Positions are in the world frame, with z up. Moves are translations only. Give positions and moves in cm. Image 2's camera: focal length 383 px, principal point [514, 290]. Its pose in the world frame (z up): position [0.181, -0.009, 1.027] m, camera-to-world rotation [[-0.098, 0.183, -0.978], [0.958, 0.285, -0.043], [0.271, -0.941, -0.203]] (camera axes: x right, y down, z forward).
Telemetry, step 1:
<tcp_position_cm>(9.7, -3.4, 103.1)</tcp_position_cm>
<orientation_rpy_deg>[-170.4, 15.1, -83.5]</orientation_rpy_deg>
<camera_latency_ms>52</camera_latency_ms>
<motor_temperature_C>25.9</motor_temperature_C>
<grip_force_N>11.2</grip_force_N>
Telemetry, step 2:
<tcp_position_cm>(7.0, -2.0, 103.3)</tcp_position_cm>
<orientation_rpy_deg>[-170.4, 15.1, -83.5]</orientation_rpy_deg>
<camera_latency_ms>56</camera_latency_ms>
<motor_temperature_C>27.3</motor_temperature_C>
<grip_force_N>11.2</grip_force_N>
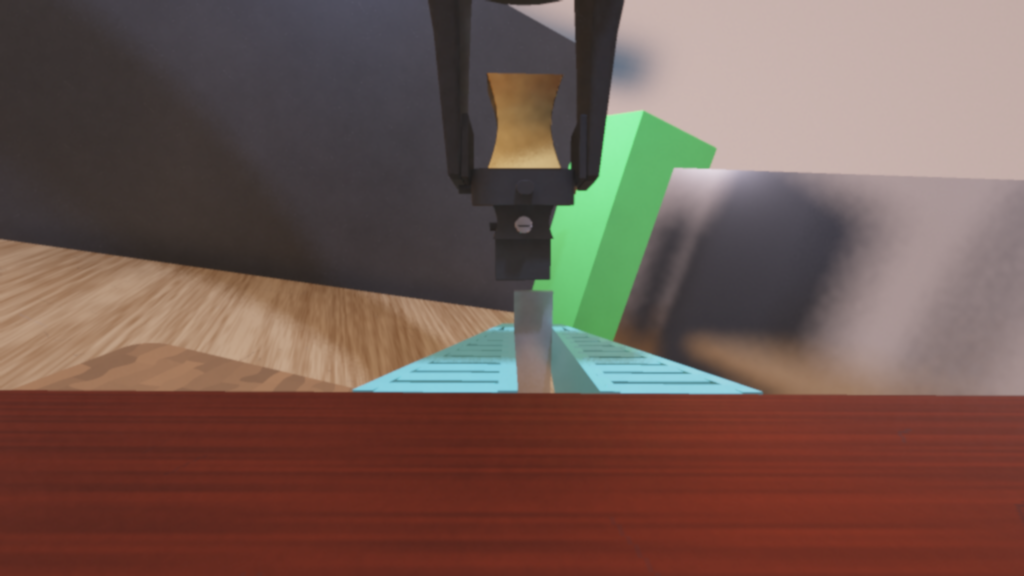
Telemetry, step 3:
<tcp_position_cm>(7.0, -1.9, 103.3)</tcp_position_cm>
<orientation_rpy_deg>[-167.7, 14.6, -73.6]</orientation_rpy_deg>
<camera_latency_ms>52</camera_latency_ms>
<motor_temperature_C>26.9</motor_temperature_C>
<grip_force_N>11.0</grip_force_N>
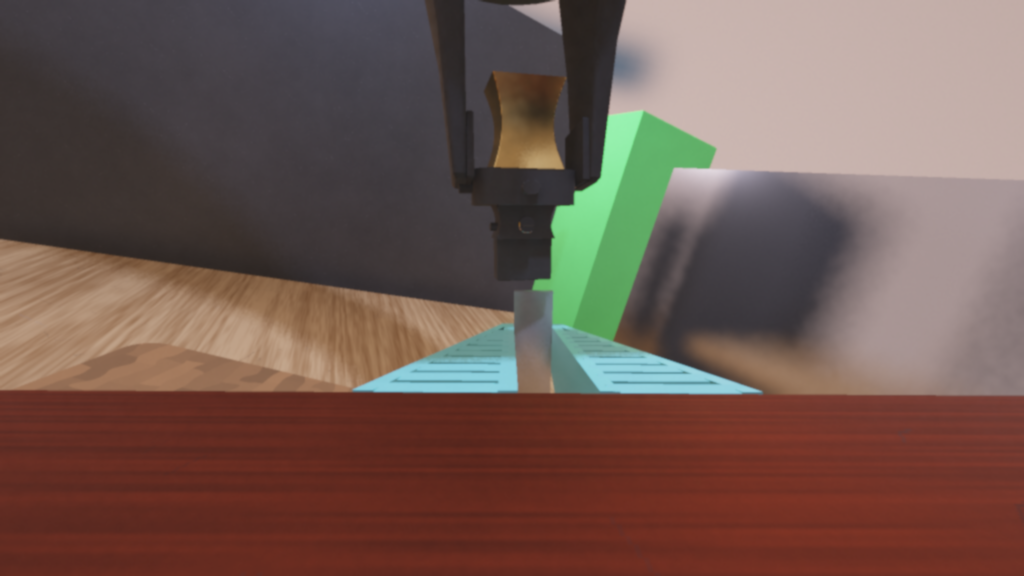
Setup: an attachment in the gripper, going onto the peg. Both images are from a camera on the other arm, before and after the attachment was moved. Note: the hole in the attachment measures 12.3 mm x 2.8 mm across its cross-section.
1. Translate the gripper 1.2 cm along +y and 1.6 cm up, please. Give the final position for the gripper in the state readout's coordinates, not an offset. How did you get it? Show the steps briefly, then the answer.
Now at (7.0, -1.9, 103.3)
Move by (0.0, 1.2, 1.6)
x: 7.0 + 0.0 = 7.0
y: -1.9 + 1.2 = -0.7
z: 103.3 + 1.6 = 104.9
=> (7.0, -0.7, 104.9)

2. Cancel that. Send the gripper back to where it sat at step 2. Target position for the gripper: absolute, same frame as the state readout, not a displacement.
(7.0, -2.0, 103.3)
